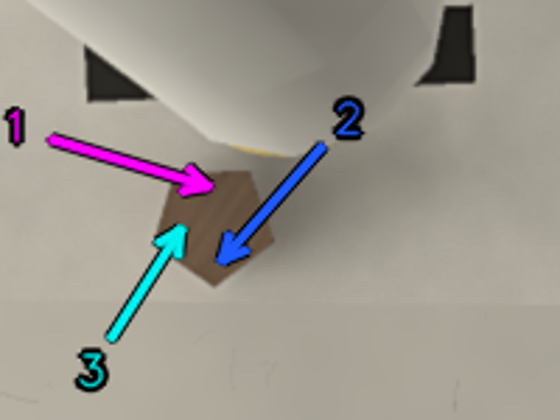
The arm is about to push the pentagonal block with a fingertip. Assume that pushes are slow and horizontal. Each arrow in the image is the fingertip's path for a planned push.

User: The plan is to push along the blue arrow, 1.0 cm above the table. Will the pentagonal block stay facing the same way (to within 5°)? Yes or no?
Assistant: No
